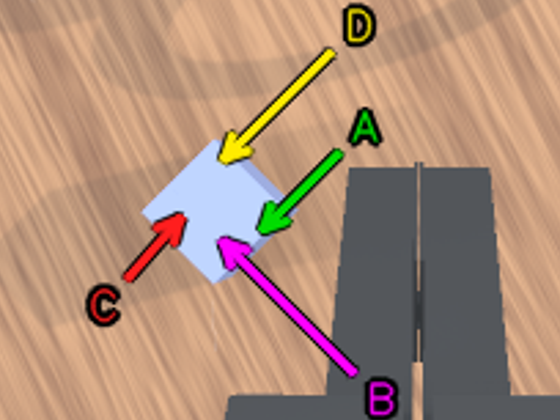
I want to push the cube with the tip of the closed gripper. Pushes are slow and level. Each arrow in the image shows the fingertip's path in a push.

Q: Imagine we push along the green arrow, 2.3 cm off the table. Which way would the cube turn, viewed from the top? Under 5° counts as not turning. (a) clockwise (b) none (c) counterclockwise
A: a
